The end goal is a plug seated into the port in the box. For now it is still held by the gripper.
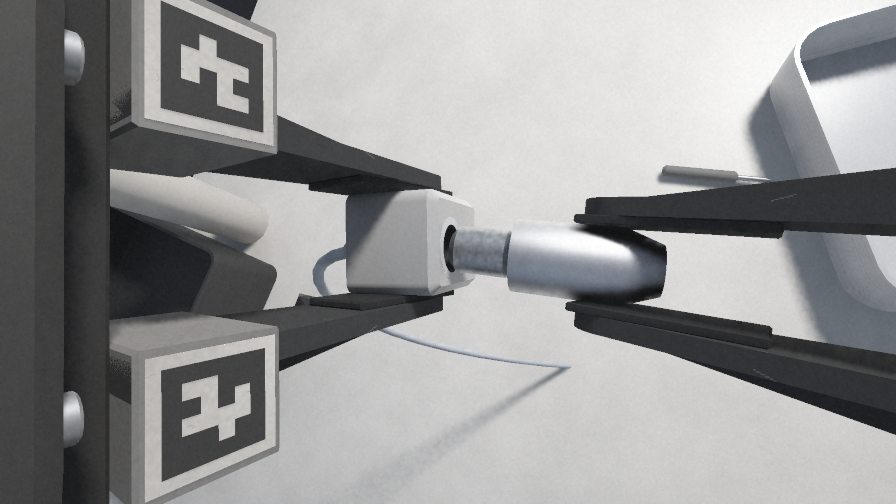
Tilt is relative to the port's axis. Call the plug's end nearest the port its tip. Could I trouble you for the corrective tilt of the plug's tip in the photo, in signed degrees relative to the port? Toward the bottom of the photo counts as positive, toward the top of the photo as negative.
+7°
